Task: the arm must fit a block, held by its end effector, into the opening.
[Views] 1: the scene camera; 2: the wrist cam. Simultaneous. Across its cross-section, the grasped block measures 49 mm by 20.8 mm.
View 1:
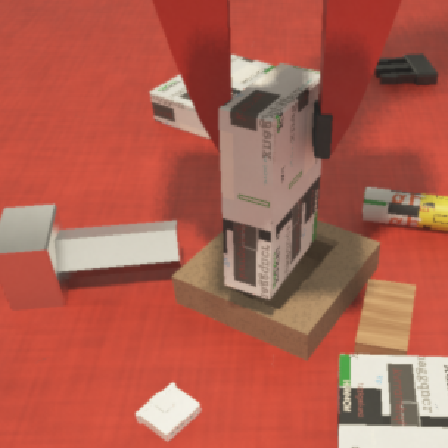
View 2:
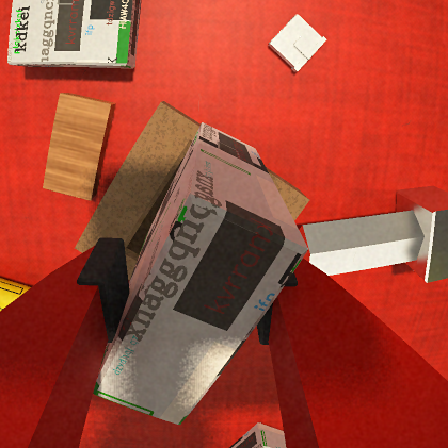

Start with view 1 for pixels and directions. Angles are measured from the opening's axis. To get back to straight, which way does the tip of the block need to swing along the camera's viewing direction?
Away from the camera
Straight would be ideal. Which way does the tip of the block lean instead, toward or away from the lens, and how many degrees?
Toward the lens, 3°
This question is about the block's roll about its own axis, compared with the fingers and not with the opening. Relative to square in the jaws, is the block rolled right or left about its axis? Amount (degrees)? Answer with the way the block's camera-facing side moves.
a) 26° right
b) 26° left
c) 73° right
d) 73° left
b
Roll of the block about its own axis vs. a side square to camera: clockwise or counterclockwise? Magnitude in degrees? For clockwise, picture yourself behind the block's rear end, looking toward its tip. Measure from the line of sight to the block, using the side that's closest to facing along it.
Clockwise, 25°
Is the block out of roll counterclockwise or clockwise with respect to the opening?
Counterclockwise
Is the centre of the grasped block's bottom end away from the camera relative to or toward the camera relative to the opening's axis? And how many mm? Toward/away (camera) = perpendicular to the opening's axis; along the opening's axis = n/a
Toward, 12 mm
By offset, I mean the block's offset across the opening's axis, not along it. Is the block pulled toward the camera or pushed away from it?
pulled
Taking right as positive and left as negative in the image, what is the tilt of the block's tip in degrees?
-3°
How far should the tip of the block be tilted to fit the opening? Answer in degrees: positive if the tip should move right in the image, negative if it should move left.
+3°
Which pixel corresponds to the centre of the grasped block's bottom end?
(272, 261)
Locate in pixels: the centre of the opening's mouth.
(287, 264)
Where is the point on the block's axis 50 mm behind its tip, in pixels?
(275, 161)
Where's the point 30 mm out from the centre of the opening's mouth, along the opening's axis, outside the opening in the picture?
(286, 212)
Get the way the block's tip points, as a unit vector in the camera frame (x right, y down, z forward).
[-0.08, 0.78, 0.62]
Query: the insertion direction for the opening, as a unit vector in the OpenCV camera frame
[-0.03, 0.75, 0.67]
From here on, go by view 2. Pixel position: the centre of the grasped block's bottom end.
(197, 194)
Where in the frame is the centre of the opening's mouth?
(181, 215)
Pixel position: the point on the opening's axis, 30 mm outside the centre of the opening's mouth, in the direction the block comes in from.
(178, 243)
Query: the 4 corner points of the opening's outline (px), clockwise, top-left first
(191, 146), (240, 178), (172, 276), (125, 249)
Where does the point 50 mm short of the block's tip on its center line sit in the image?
(191, 259)
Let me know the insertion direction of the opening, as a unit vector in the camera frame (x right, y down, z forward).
[-0.03, -0.29, 0.96]
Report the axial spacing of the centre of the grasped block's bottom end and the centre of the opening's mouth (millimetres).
12 mm
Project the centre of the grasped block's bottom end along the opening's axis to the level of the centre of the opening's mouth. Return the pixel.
(197, 186)
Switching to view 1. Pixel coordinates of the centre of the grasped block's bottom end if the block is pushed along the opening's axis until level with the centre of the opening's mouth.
(273, 282)
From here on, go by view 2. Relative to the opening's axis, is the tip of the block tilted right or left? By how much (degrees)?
Right, 3°
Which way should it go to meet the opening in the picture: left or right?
Left
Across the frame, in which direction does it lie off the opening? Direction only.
right
